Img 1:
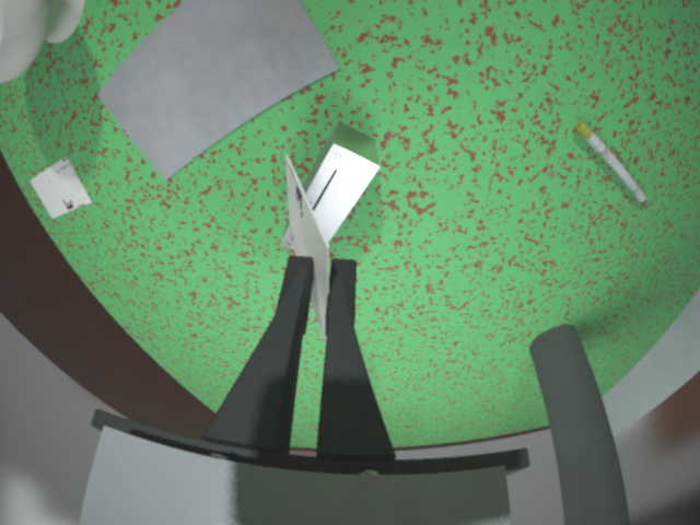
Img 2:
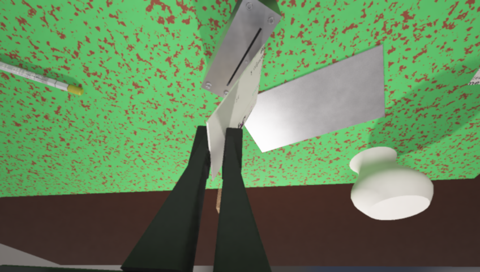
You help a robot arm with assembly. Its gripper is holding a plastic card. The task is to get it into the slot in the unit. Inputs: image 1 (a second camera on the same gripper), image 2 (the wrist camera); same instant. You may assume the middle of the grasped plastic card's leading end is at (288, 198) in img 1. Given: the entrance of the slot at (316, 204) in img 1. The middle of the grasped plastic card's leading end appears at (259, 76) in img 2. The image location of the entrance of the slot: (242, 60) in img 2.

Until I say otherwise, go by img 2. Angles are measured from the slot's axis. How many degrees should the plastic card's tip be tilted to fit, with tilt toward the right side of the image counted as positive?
-20.3°

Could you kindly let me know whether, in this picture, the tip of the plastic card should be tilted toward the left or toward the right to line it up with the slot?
The tip should be tilted toward the left.

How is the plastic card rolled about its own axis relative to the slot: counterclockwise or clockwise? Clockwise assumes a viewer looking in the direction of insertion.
counterclockwise

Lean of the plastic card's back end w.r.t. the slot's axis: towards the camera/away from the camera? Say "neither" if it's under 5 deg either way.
neither

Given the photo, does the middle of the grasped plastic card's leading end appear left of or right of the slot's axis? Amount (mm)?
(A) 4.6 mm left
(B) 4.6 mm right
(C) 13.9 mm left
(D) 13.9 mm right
D

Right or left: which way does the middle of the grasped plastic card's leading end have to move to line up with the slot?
left

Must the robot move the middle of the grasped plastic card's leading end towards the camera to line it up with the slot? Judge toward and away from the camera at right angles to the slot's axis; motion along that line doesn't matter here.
yes
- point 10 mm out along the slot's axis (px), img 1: (314, 214)
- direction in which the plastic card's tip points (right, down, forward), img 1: [-0.32, -0.64, 0.70]
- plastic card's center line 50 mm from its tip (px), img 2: (235, 115)
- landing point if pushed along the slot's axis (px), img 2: (259, 71)
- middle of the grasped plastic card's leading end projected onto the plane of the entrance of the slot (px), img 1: (291, 191)

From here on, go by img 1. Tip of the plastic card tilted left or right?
Left
